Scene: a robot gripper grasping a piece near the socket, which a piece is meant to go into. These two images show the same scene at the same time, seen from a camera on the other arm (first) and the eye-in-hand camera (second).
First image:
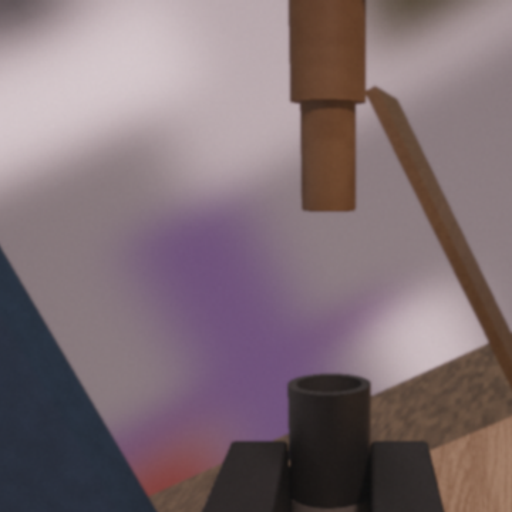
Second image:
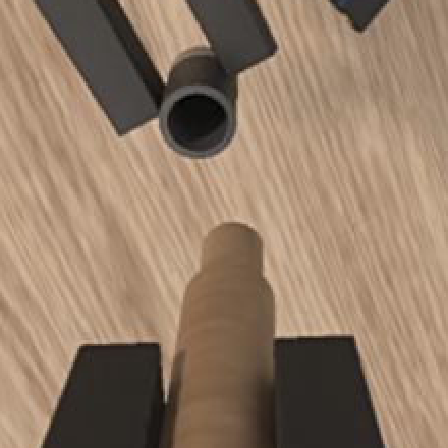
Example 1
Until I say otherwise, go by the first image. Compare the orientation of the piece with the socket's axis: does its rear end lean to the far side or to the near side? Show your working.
If it were straight, the piece would be seen about 89° from end-on
It's seen about 87° from end-on
Its rear end leans 89 - 87 = 2° to the near side, so its leading end points to the far side
Final answer: Near side
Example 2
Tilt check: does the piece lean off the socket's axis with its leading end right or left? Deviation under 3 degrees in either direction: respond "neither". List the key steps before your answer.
Leading end at (328, 210)
30 mm back along its center line: (327, 15)
If it were straight, that would be at (326, 16)
The difference has a component of 0.5 px right
At about 6.4 px/mm, that's 0.5 / 6.4 = 0.1 mm
Its rear end leans asin(0.1 / 30) = 0° that way
Final answer: neither
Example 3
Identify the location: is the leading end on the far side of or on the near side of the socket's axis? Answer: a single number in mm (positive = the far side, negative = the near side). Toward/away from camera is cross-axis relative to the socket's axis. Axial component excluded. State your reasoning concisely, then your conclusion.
The first image: leading end at (328, 210), socket at (329, 383)
The second image: leading end at (233, 248), socket at (197, 122)
Let g be the gap along the axis, d the offset away from the first image's camera, and s the offset to the right in the first image
s ≈ 0.2 mm
In the first image it looks 28.6 mm out along the axis: 0.97 g + 0.26 d = 28.6
In the second image it looks 7.5 mm across the axis (right is positive): 0.64 d - 0.77 s = 7.5
Solving: g = 26.3 mm, d = 12.0 mm
Final answer: 12.0
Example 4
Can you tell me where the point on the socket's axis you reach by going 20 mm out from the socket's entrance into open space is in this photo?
(327, 255)
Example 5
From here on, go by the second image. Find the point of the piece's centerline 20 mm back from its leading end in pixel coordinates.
(228, 314)
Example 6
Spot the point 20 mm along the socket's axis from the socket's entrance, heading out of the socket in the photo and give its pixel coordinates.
(191, 167)
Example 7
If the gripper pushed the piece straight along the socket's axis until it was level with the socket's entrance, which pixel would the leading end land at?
(235, 179)
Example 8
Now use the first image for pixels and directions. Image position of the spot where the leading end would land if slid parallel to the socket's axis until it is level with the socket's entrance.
(330, 365)
